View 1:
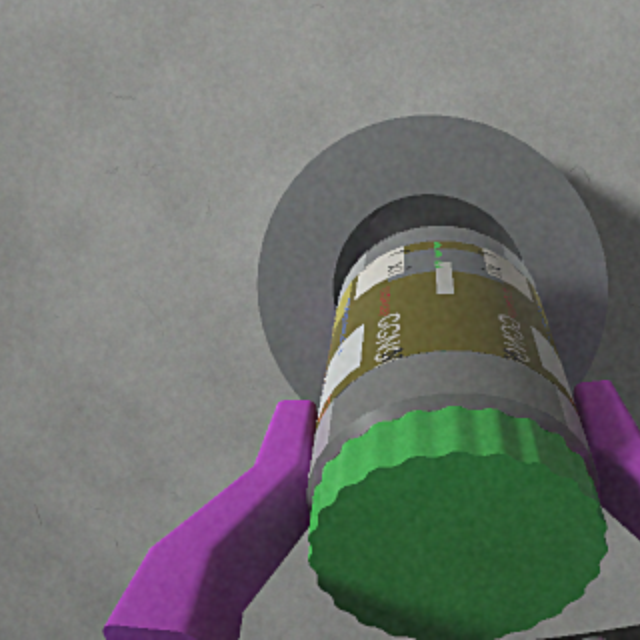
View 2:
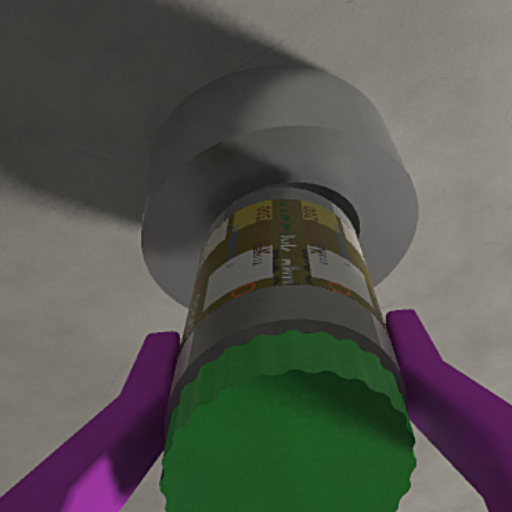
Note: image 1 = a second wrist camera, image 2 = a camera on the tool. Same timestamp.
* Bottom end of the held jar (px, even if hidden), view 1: (439, 315)
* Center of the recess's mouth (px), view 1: (429, 292)
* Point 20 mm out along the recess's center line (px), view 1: (424, 305)
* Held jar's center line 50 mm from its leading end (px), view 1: (447, 427)
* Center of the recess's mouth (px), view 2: (286, 240)
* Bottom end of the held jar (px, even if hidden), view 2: (281, 257)
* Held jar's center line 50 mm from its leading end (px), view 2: (286, 348)
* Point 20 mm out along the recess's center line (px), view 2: (293, 280)
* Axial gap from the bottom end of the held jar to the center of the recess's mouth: 12.2 mm
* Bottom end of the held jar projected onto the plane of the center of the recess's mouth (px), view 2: (278, 232)
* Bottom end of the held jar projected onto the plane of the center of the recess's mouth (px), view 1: (441, 307)
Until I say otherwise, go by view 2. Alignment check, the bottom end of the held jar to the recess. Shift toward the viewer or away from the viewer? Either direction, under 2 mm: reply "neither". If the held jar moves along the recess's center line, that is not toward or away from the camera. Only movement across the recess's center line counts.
Away
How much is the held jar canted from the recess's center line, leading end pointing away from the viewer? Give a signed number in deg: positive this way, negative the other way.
+19
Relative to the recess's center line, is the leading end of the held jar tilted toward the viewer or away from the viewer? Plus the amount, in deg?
Away, 19°
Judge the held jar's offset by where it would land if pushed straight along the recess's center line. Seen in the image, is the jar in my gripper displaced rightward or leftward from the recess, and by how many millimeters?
Leftward, 2.9 mm
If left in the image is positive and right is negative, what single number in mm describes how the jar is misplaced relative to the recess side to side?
+2.9 mm
